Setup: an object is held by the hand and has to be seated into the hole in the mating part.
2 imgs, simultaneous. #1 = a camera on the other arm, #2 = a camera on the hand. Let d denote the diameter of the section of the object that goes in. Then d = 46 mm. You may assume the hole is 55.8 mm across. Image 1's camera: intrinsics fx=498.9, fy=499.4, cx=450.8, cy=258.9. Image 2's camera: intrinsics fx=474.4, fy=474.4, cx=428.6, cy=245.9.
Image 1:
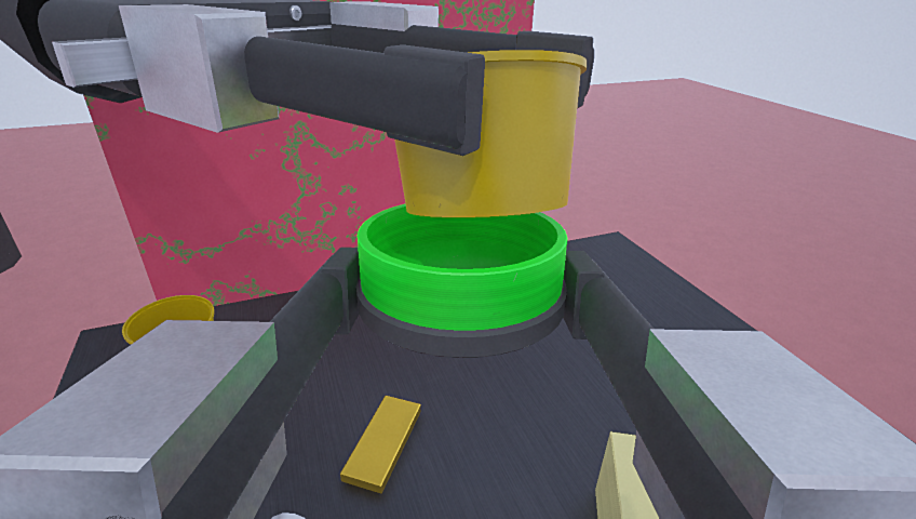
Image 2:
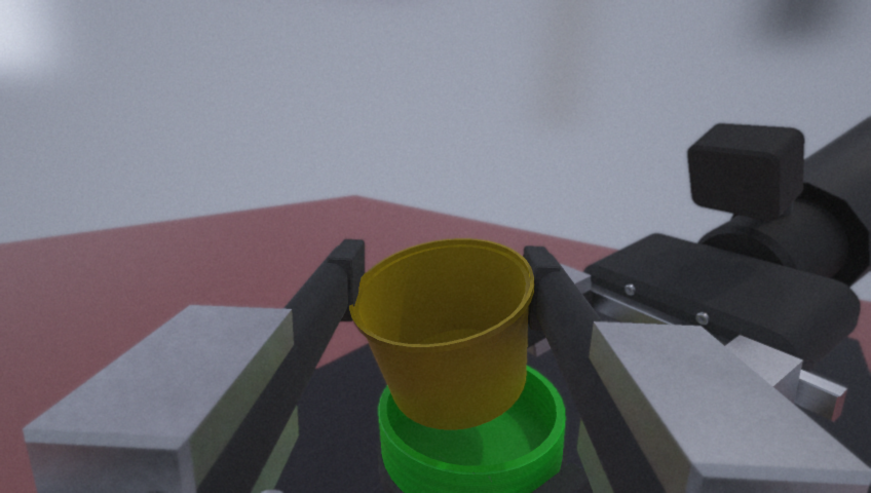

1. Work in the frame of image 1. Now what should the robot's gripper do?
Swing the object's tail end 4° to the right and 12° nearer to the camera, pivoting on its leading end. Move the object 6.9 mm to the left. Then push it straight in.
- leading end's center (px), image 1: [486, 206]
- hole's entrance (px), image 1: [462, 228]
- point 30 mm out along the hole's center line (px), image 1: [463, 124]
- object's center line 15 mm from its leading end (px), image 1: [484, 153]
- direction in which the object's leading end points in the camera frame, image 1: [0.05, 0.98, 0.21]
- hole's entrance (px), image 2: [470, 401]
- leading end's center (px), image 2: [457, 373]
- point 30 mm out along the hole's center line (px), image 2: [469, 321]
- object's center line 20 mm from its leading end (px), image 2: [448, 327]
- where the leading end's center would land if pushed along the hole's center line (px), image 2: [457, 391]
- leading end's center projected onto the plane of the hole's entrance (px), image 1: [485, 228]
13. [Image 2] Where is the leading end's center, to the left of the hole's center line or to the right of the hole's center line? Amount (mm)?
4.2 mm left
